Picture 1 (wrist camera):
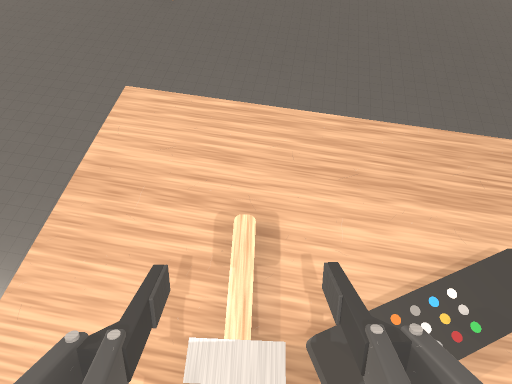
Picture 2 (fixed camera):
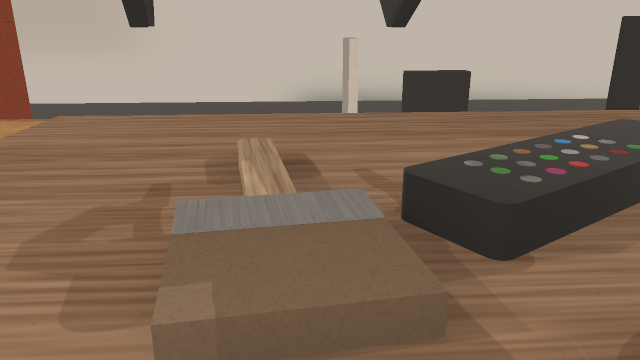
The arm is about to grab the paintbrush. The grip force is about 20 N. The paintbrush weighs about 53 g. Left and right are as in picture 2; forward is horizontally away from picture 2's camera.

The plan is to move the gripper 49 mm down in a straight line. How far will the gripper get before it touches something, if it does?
All the way
